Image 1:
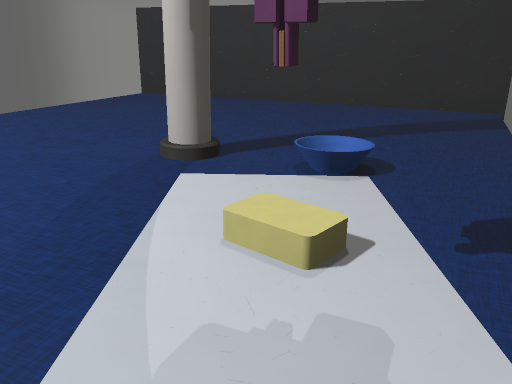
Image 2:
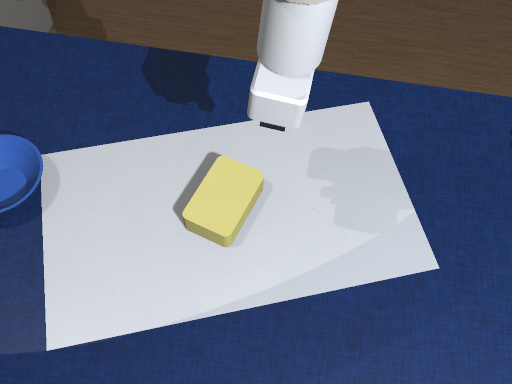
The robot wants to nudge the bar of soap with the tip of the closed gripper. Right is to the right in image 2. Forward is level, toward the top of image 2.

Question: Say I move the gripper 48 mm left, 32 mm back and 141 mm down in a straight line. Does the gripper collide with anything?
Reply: Yes
